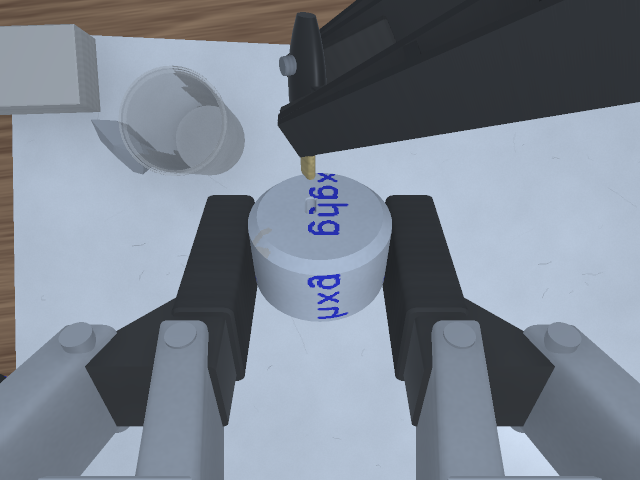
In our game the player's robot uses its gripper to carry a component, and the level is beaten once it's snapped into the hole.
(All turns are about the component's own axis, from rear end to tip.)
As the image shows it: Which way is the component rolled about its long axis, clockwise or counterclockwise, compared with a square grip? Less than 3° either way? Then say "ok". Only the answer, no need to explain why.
counterclockwise
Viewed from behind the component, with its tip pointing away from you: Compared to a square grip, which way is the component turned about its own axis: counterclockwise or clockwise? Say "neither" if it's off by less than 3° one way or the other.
counterclockwise
